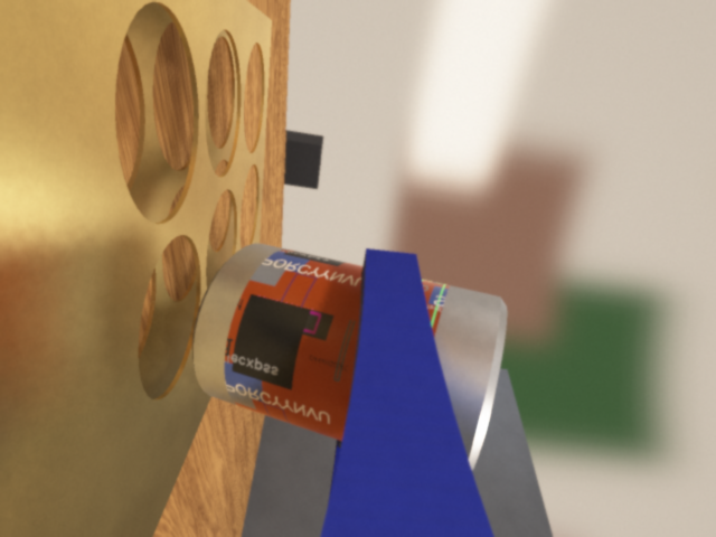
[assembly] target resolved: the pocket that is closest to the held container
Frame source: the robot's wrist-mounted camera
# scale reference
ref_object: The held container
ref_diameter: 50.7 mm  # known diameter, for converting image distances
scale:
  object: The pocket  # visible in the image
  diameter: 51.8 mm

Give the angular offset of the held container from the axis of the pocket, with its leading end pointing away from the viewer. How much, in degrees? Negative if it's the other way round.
19

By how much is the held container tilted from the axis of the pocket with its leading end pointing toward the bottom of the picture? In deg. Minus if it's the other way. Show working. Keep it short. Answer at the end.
Leading end at x=240, y=318
50 mm back along its center line: x=388, y=359
If it were straight, that would be at x=391, y=336
The difference has a component of 22.5 px toward the bottom of the picture
At about 3.2 px/mm, that's 22.5 / 3.2 = 7.0 mm
Its back end leans asin(7.0 / 50) = 8° that way, so its leading end points toward the top of the picture
Answer: -8

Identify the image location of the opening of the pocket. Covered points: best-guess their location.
x=175, y=316

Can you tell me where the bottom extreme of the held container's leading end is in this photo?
x=220, y=389

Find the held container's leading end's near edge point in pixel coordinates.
x=198, y=309

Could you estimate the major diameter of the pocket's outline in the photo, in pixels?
167 px

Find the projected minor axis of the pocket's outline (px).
56 px

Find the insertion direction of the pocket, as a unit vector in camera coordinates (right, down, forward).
[-0.99, -0.13, -0.10]

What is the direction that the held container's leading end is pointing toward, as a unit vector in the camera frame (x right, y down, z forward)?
[-0.94, -0.22, 0.25]

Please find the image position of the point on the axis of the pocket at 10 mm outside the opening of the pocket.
x=207, y=319

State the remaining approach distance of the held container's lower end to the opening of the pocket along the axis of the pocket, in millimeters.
20.0 mm

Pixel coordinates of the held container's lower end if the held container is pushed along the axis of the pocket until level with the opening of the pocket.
x=177, y=311

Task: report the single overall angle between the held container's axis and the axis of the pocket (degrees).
21°
